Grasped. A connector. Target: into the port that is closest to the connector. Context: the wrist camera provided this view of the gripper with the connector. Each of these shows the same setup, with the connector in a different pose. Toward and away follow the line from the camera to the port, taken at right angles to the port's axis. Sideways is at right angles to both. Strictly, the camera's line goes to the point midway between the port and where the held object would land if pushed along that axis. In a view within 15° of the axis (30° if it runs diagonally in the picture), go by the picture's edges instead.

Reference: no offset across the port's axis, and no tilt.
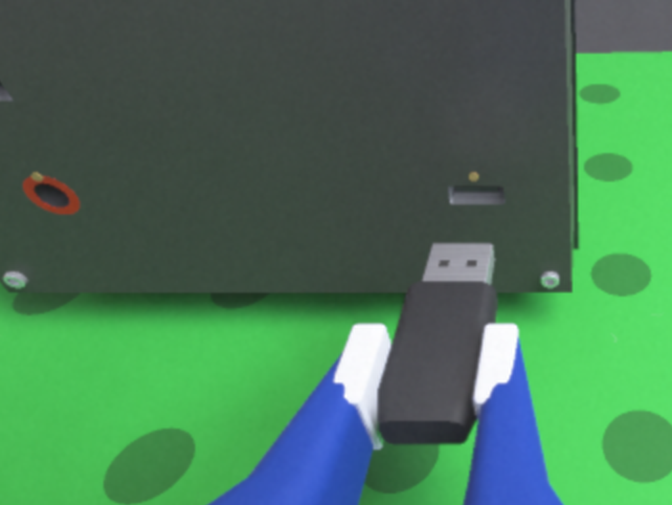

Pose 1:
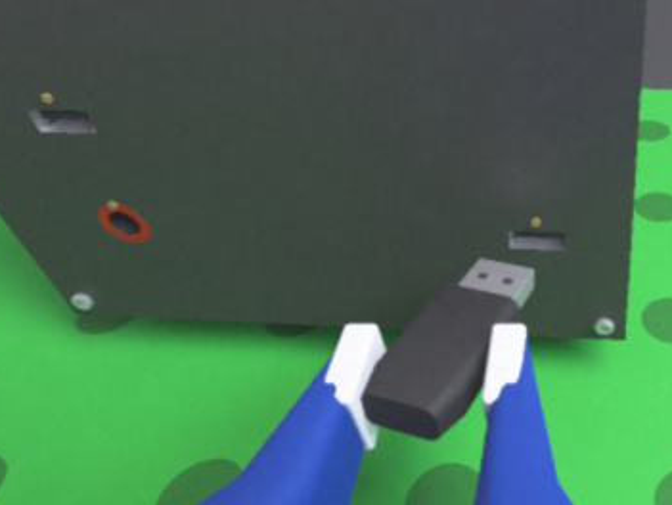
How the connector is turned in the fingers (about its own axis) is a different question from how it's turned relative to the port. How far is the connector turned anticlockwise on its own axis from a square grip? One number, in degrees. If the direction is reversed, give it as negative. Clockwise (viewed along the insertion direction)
-2
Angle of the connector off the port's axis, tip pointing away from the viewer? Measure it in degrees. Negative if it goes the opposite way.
5
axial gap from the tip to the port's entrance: 12.6 mm

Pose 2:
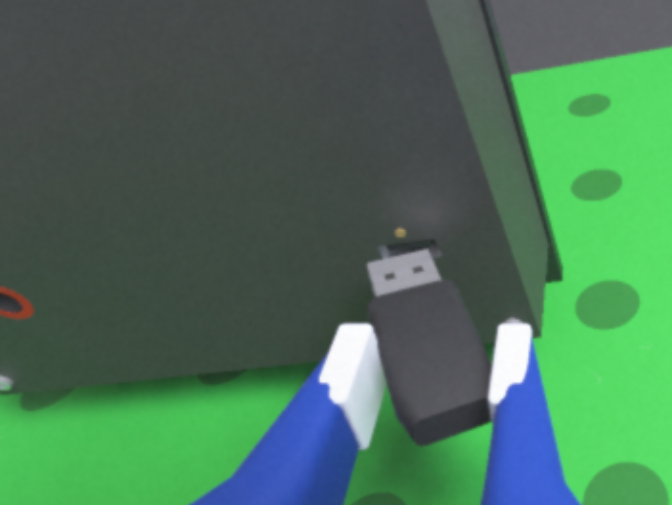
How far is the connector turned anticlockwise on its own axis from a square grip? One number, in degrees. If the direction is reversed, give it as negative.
-4
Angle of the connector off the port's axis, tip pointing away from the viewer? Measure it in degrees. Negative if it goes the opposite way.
13
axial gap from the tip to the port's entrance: 5.2 mm
